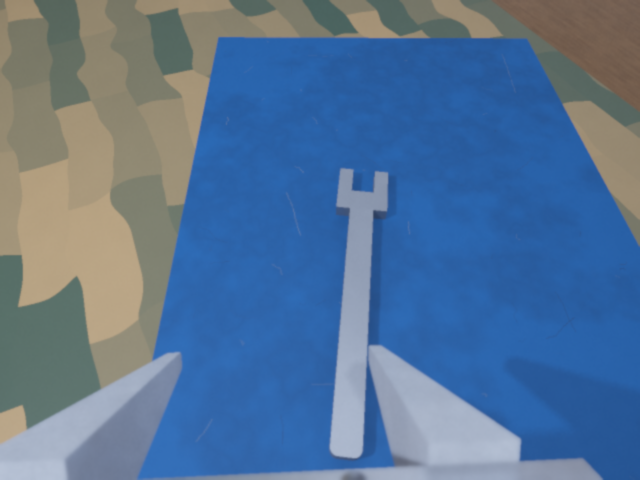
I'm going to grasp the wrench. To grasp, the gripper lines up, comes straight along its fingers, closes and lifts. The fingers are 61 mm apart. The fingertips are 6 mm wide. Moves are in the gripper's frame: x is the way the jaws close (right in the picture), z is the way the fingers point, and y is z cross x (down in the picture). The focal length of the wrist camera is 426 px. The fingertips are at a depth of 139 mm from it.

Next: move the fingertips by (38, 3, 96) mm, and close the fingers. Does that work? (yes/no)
no
